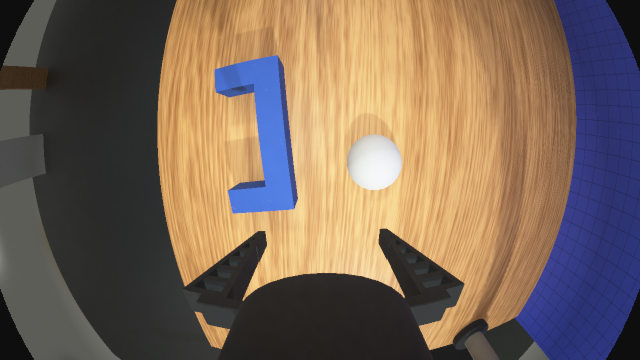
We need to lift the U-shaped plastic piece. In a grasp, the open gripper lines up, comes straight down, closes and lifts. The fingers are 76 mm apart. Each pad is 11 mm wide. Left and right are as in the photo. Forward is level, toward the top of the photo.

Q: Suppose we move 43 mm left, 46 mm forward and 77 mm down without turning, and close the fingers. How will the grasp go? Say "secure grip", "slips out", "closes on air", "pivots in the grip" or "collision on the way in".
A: secure grip

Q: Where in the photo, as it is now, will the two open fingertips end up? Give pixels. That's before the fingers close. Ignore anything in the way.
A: (241, 158) and (317, 155)

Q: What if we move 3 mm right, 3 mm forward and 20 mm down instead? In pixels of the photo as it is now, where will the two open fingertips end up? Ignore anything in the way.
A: (276, 223) and (377, 221)

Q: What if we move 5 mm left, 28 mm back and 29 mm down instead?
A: (272, 251) and (361, 250)

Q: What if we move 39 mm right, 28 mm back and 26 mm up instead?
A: (324, 296) and (436, 284)

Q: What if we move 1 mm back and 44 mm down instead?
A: (278, 215) and (366, 213)

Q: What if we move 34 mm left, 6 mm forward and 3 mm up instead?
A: (218, 229) and (329, 231)

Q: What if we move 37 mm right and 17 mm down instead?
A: (320, 228) and (417, 223)

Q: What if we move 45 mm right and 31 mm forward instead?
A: (334, 194) and (443, 191)
